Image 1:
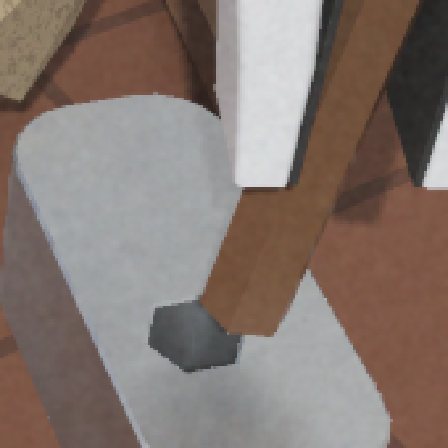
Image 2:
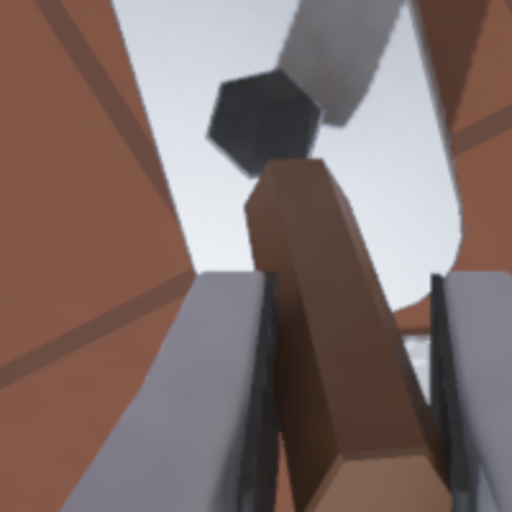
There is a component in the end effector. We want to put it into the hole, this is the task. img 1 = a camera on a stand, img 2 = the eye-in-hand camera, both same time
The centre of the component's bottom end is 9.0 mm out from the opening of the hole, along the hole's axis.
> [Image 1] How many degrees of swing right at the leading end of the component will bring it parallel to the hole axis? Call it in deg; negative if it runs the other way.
+7
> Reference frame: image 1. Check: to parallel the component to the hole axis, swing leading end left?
No
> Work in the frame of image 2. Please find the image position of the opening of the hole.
[264, 124]
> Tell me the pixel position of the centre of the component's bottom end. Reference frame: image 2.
[295, 201]
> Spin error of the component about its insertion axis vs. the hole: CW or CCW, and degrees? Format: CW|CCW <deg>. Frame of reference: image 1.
CW 14
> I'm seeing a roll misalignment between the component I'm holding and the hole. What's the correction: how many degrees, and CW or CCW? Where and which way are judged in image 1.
14° CCW
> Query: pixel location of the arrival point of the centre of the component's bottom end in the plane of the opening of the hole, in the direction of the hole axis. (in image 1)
[230, 361]
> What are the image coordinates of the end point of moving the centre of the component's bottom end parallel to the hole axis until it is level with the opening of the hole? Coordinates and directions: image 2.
[299, 164]
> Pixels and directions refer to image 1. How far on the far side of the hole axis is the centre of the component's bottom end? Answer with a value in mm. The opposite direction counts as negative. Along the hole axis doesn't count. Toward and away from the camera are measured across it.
-3
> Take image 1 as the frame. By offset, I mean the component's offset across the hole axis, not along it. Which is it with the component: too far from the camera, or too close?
Too close to the camera, 3 mm.
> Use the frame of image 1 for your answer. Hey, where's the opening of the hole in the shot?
[195, 333]
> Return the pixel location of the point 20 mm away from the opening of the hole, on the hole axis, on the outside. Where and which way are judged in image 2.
[250, 207]
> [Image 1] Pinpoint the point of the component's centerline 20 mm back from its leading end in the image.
[298, 174]
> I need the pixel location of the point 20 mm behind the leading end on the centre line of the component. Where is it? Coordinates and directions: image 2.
[320, 291]
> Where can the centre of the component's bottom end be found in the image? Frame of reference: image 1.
[243, 308]
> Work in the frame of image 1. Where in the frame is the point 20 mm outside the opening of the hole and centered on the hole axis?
[221, 210]
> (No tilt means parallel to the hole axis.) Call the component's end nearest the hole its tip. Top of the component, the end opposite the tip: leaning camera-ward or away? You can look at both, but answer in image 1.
Away
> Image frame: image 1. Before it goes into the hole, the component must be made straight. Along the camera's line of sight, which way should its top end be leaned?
Toward the camera
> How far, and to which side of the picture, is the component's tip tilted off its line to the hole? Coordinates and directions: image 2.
8° to the left
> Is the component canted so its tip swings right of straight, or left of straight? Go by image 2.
Left
